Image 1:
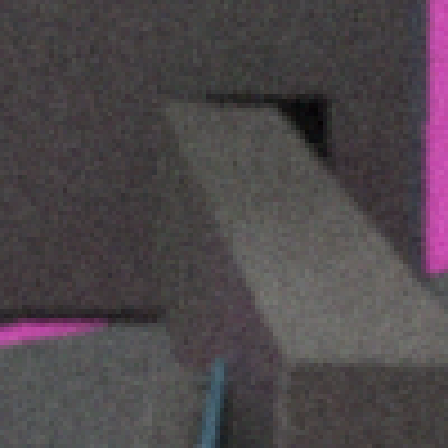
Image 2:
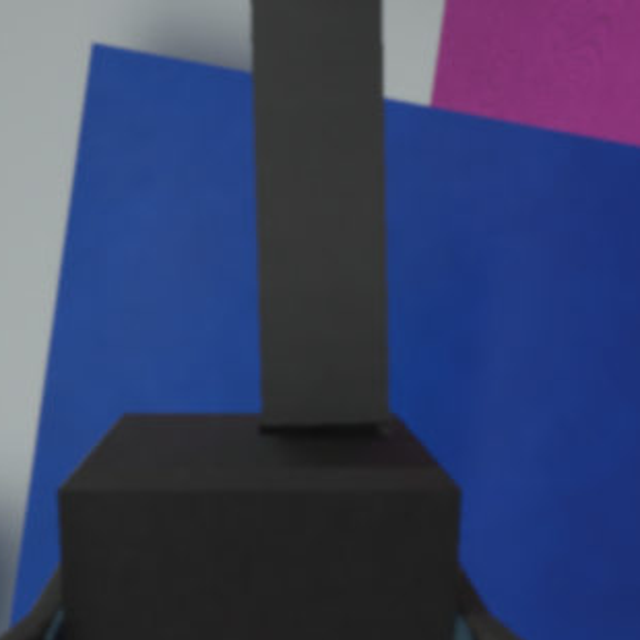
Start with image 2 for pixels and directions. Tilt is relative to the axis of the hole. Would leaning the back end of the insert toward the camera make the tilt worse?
No
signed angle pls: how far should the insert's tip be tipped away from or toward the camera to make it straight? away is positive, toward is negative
+9°
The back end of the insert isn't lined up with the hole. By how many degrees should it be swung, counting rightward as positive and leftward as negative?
+2°
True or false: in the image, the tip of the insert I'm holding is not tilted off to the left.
True
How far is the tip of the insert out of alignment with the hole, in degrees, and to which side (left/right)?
2 degrees, right
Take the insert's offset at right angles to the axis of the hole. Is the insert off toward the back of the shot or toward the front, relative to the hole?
Toward the front
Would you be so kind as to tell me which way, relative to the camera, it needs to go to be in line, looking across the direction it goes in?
Away from the camera
